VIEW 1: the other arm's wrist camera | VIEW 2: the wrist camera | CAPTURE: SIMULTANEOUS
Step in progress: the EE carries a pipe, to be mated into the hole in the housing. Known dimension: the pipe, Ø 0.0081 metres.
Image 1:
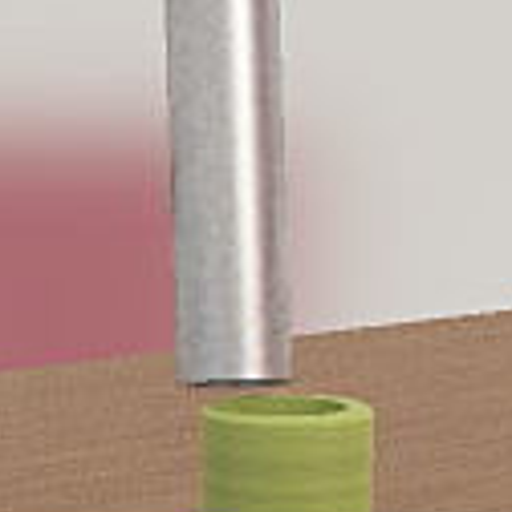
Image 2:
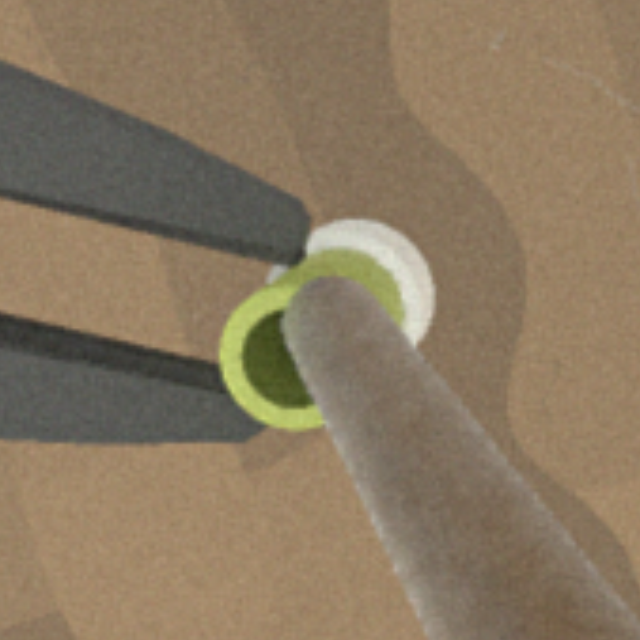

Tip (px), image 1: (235, 383)
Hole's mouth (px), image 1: (287, 406)
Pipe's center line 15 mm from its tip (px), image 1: (227, 173)
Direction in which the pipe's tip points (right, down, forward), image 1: [0.04, 1.00, -0.01]
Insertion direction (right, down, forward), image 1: [-0.01, 0.98, 0.22]
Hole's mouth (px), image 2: (292, 359)
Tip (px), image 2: (333, 325)
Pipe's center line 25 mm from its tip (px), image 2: (367, 378)
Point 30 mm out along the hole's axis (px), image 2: (221, 428)
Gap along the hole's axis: 1.1 mm
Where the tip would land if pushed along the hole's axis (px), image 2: (335, 323)
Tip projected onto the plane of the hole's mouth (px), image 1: (235, 399)

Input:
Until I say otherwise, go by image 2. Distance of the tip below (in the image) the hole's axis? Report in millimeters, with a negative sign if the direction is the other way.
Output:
-2.9

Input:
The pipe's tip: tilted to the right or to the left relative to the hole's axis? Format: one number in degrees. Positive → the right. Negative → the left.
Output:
-14

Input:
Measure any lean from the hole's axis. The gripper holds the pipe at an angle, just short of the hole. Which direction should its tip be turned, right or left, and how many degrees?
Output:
Right, 14 degrees

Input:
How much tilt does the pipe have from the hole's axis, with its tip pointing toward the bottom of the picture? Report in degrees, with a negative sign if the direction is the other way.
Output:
-1

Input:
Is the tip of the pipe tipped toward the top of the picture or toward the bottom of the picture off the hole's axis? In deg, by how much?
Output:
1° up

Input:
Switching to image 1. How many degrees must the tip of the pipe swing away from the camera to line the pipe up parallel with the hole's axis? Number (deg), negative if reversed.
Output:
13
